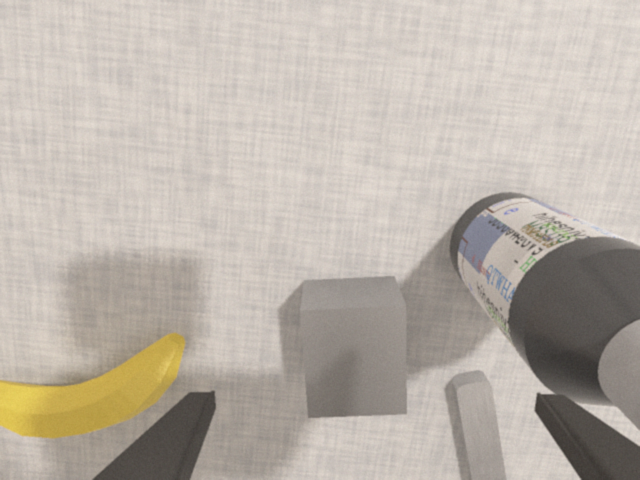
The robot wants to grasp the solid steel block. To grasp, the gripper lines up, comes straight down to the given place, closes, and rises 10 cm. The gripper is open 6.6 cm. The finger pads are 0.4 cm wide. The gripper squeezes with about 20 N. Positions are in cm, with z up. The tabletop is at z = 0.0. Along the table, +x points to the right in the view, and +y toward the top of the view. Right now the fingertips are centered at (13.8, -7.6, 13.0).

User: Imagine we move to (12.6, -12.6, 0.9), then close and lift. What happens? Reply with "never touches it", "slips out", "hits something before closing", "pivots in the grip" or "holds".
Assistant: hits something before closing
